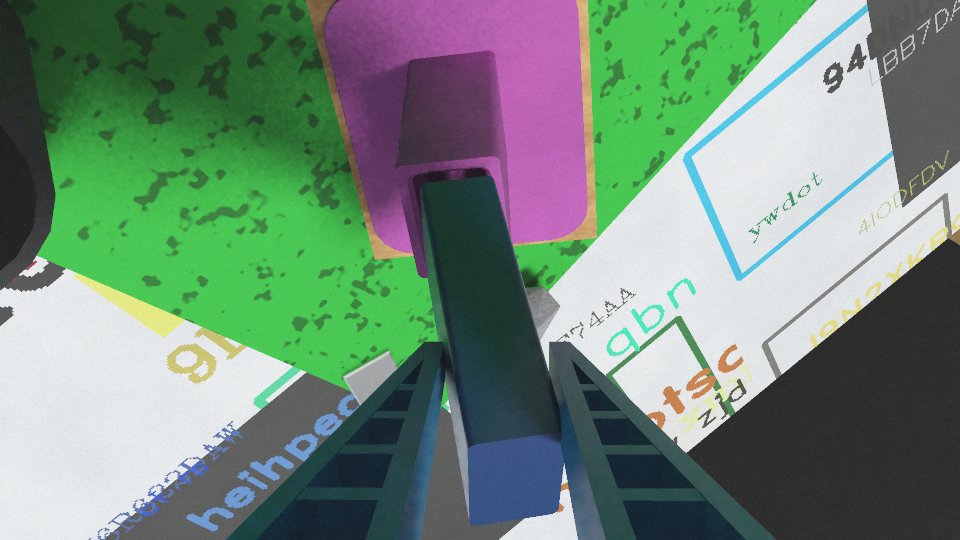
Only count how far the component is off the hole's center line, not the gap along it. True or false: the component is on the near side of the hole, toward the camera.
True
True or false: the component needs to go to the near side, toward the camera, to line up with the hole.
False
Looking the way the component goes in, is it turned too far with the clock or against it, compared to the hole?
With it
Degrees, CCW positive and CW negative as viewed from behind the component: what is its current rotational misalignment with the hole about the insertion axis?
-6.3°
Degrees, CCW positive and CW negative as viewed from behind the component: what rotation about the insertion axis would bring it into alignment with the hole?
6.3°
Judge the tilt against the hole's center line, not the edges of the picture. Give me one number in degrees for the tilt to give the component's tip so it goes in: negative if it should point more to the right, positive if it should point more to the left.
-9.2°
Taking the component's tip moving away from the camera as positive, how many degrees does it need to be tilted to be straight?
3.6°
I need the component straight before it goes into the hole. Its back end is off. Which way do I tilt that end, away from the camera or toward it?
Toward the camera.
